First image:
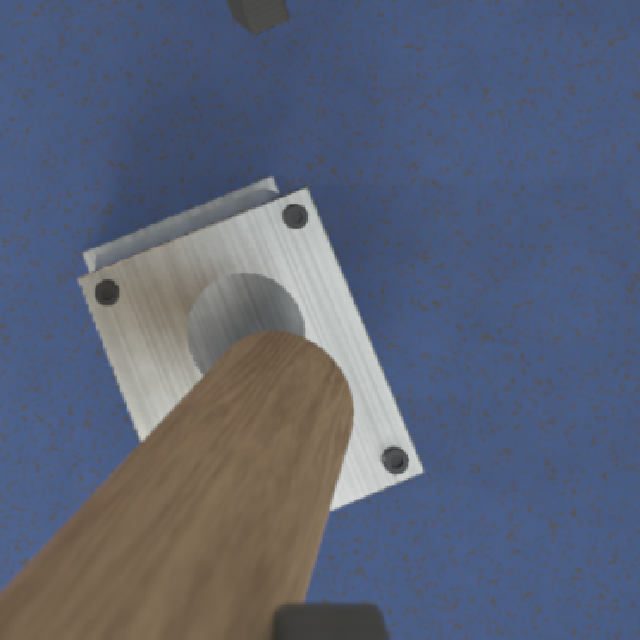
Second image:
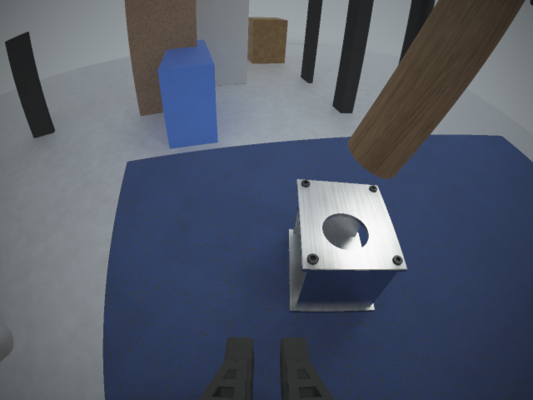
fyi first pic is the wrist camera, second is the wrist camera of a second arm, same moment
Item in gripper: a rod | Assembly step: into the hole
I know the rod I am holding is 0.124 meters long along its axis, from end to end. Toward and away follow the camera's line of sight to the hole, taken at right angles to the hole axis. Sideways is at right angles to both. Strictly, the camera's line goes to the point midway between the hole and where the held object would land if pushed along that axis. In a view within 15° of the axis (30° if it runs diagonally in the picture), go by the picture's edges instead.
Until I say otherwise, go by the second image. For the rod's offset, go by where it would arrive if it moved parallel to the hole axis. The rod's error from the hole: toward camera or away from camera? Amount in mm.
Away from camera, 4.0 mm.
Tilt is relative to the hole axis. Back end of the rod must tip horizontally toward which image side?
Left
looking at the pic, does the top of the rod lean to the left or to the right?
right
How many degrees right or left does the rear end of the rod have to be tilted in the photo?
18° left.
